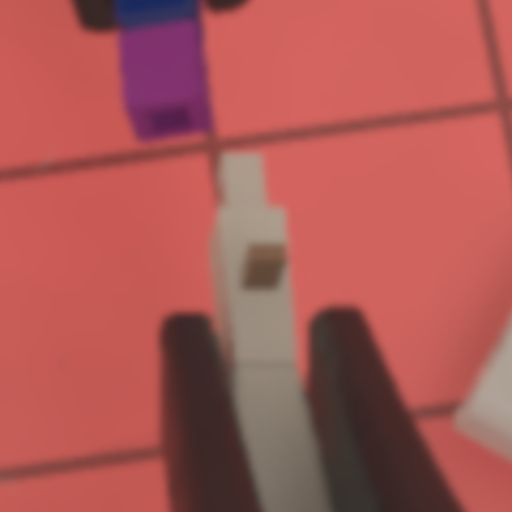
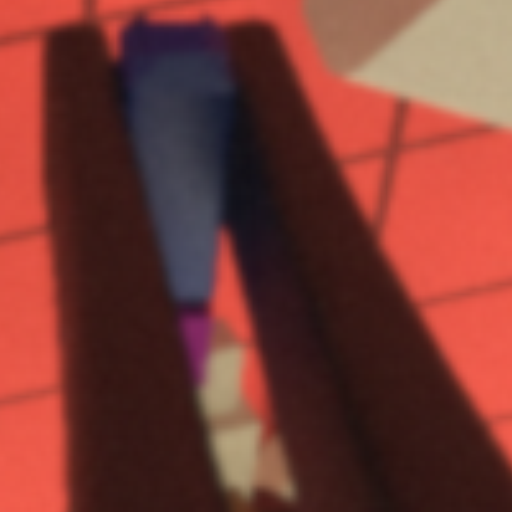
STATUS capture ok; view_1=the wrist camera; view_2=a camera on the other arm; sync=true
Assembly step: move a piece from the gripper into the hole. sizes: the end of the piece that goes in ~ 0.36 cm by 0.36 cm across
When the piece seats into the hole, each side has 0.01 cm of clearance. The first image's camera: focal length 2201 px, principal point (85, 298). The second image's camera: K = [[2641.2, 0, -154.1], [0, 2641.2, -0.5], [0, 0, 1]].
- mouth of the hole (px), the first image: (169, 120)
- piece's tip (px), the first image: (239, 162)
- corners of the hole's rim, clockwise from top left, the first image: (145, 113), (186, 106), (193, 127), (152, 134)
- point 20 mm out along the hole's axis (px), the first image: (188, 314)
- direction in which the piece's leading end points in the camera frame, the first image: [-0.05, -0.88, 0.48]
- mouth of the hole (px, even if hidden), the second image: (152, 357)
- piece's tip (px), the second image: (213, 336)
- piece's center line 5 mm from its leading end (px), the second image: (208, 381)
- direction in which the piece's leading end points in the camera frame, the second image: [-0.01, -0.80, -0.60]
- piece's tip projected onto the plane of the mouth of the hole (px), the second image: (215, 310)
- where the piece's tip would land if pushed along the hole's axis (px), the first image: (236, 136)
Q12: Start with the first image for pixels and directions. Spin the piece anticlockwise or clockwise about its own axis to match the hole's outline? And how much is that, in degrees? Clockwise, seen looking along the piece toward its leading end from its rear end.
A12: Hard to tell from this view: somewhere between 7° clockwise and 27° anticlockwise. A closer look or another angle would help.
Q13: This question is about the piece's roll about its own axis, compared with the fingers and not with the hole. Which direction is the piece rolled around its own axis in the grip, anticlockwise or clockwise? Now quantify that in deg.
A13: Can't tell exactly from this view: somewhere between 31° clockwise and 2° anticlockwise. A closer look or another angle would help.
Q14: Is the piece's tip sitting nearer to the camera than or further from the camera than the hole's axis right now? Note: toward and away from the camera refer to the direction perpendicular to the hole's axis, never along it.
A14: further
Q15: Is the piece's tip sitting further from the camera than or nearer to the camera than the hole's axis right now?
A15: further
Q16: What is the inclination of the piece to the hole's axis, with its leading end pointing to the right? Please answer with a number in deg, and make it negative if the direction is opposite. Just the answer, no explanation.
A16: 0
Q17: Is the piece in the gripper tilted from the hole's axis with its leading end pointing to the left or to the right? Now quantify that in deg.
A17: 0°
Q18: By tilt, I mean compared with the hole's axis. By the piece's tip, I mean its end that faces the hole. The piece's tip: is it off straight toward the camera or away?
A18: Away, by 2°.
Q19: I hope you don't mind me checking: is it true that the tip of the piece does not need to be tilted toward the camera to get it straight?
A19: No
